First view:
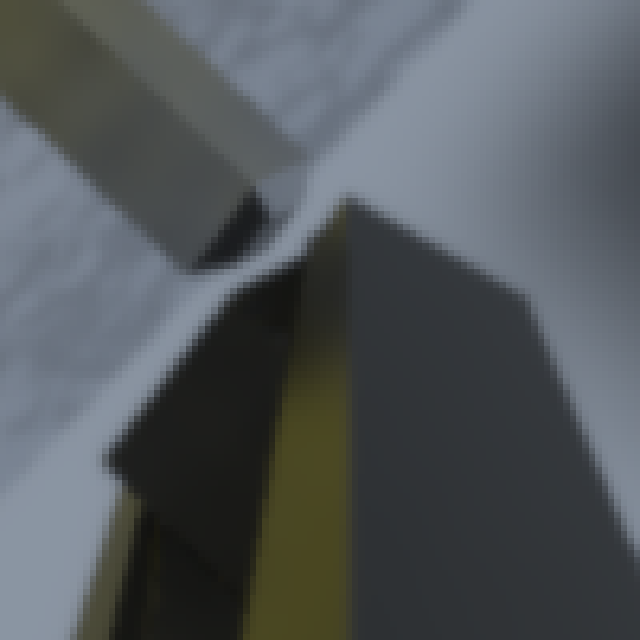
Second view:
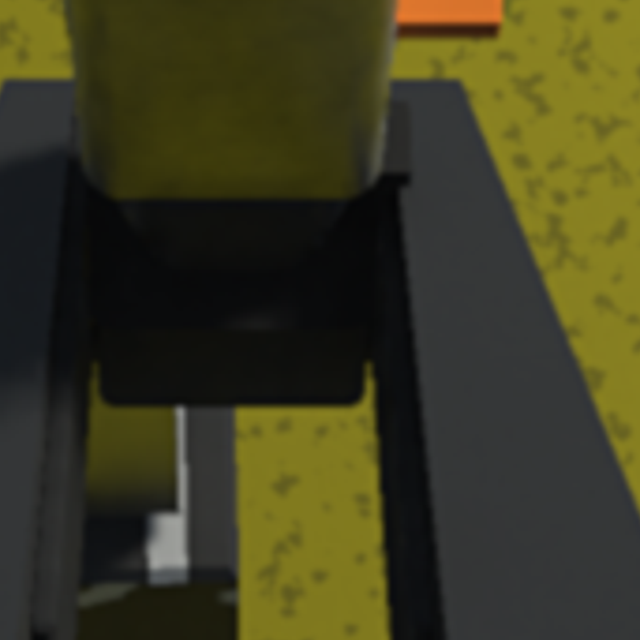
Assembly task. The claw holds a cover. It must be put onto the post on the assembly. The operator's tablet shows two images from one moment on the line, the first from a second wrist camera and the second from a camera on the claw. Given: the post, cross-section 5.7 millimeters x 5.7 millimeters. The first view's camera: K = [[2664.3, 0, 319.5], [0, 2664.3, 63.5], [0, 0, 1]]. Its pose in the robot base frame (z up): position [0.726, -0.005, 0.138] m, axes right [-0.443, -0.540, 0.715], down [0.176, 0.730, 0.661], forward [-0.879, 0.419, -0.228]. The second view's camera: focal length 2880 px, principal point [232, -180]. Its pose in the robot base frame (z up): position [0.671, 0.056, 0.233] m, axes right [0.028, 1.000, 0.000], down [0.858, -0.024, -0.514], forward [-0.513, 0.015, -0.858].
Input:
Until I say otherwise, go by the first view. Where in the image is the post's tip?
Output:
[269, 234]

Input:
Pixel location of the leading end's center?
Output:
[221, 345]

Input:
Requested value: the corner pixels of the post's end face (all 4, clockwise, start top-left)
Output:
[271, 217], [305, 200], [266, 251], [232, 268]

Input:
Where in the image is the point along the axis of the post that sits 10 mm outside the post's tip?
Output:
[430, 388]

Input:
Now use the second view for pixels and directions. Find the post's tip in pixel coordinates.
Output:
[106, 287]

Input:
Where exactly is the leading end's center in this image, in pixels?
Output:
[232, 284]

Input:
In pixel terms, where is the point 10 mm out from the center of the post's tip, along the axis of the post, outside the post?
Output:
[96, 195]

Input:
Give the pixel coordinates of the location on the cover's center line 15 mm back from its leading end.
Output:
[232, 139]

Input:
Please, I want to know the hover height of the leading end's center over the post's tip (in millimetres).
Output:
1.5 mm

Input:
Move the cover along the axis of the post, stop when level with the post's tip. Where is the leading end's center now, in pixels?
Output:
[232, 297]

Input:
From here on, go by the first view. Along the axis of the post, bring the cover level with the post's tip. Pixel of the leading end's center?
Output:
[198, 323]

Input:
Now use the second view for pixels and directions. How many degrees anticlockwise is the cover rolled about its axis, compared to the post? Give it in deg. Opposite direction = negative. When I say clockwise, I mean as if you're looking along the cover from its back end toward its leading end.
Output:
-1.6

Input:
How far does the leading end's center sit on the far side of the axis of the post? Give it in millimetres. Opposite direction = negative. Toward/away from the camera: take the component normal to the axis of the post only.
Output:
-0.8

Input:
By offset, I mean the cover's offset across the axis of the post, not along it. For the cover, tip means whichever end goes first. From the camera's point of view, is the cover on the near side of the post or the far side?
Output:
The near side.

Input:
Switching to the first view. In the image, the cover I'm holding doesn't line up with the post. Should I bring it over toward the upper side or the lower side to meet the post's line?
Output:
upper

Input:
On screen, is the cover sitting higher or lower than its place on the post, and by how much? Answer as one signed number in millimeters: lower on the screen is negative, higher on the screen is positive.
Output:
-5.1 mm
